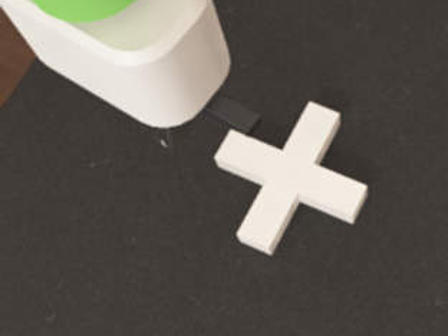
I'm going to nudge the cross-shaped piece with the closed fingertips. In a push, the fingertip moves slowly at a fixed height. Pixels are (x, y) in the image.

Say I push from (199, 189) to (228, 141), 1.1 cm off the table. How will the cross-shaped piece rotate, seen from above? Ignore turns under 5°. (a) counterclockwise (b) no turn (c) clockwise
c
